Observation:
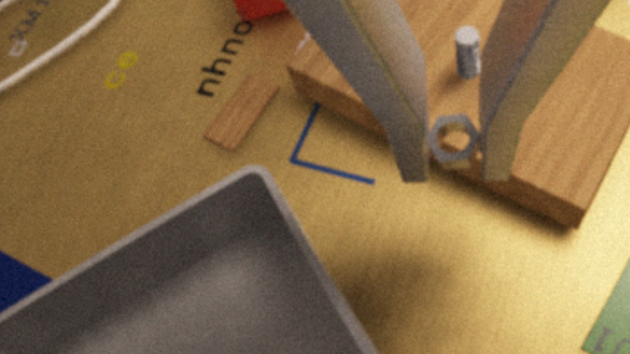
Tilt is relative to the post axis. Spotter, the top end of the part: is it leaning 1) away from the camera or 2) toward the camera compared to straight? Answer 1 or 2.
2

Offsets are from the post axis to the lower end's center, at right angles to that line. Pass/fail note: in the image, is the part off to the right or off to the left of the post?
Off to the left

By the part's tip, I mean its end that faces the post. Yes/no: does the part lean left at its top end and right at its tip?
yes

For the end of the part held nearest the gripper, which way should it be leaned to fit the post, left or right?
right

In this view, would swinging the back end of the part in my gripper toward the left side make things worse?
Yes

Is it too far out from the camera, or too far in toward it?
Too far in toward the camera, 44.4 mm.

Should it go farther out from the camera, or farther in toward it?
Farther out from the camera, 44.4 mm.
